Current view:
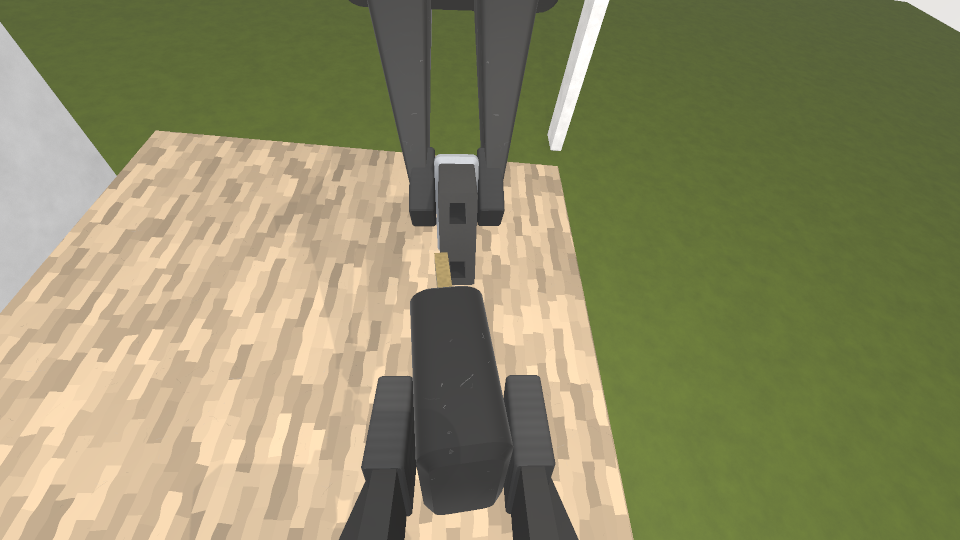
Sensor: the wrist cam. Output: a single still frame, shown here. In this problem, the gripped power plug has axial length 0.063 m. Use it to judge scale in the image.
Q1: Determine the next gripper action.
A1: Swing the gripped power plug's back end 5 degrees to the left and 5 degrees toward the viewer, pivoting on its tip. Shift the gripped power plug 5.3 mm to the right and 13.9 mm toward the viewer. Then guide it straight in.
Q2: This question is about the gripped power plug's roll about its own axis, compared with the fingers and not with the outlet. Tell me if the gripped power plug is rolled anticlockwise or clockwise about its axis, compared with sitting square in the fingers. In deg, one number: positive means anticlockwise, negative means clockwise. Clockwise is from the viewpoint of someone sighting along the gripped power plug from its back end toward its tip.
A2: 0
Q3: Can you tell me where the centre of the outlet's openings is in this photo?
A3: [457, 243]
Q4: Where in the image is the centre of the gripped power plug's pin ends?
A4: [441, 283]
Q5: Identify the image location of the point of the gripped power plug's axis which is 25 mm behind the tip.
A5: [449, 347]
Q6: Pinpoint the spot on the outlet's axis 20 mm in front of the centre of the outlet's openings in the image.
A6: [459, 287]
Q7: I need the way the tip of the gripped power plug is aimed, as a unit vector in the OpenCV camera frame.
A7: [-0.15, -0.71, 0.69]
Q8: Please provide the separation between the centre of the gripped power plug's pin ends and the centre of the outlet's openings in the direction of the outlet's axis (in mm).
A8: 3.3
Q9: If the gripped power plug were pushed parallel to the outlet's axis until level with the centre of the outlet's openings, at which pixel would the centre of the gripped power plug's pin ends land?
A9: [441, 276]
